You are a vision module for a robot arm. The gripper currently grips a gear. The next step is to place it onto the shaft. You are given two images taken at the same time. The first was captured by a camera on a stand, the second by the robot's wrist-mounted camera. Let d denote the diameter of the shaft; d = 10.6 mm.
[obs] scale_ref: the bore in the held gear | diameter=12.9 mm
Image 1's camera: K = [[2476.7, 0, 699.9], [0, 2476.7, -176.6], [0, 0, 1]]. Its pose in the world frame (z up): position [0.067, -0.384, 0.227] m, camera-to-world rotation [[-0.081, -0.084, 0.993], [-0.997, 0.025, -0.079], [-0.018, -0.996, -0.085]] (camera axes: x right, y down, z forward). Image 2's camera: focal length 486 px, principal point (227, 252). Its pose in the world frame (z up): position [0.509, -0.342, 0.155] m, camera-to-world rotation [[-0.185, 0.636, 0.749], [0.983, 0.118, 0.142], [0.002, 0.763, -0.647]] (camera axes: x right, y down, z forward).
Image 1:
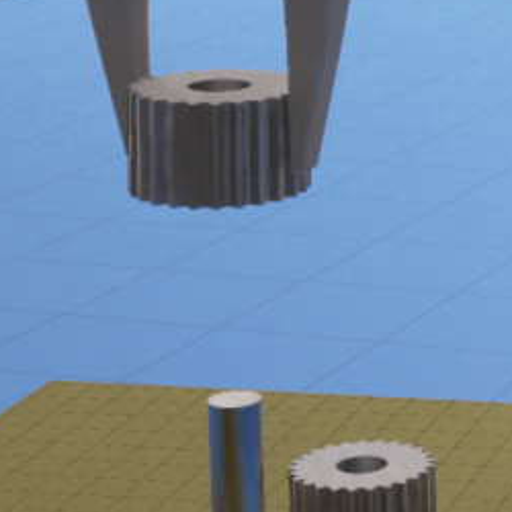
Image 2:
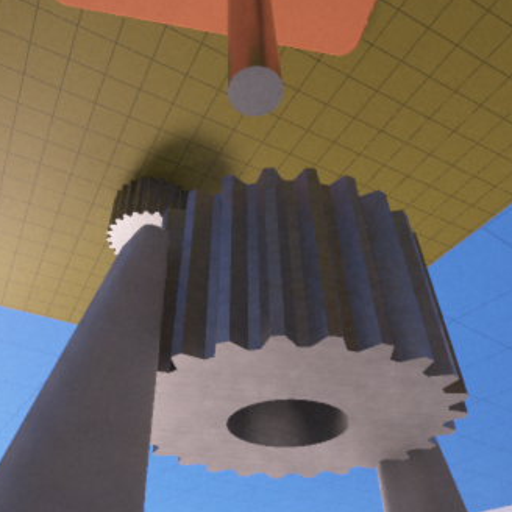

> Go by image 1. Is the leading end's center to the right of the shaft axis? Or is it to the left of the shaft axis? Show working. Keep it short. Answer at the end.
Leading end at (220, 187), shaft at (234, 399)
Gap along the axis ≈ 43.0 mm
Pushed straight on, it lands at (227, 398)
Its miss has a component of 6.8 px to the left
Scale that way ≈ 5.09 px/mm
Offset = 6.8 / 5.09 = 1.3 mm
=> left
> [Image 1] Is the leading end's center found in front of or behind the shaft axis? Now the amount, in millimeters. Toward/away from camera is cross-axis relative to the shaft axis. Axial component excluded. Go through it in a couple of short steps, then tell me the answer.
Image 1: leading end at (220, 187), shaft at (234, 399)
Image 2: leading end at (277, 273), shaft at (255, 92)
Let g be the gap along the axis, d the offset away from image 1's camera, and s the offset to the right in image 1
s ≈ -1.3 mm
In image 1 it looks 41.2 mm out along the axis: 0.95 g + 0.3 d = 41.2
In image 2 it looks 23.1 mm out along the axis: 0.52 g + 0.84 d - 0.15 s = 23.1
Solving: g = 43.2 mm, d = 0.5 mm
=> 0.5 mm behind
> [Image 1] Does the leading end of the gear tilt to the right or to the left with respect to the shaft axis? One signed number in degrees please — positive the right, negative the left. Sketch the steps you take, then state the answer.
Leading end at (220, 187)
20 mm back along its center line: (219, 88)
If it were straight, that would be at (216, 88)
The difference has a component of 2.3 px to the right
At about 5.15 px/mm, that's 2.3 / 5.15 = 0.4 mm
Its back end leans asin(0.4 / 20) = 1° that way, so its leading end points to the left
=> -1
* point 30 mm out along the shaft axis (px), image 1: (229, 251)
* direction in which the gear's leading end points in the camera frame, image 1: [-0.01, 1.00, 0.09]
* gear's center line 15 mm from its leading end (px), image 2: (284, 376)
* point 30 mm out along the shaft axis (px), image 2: (263, 202)
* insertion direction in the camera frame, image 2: [0.00, -0.76, 0.65]
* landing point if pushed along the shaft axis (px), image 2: (262, 94)
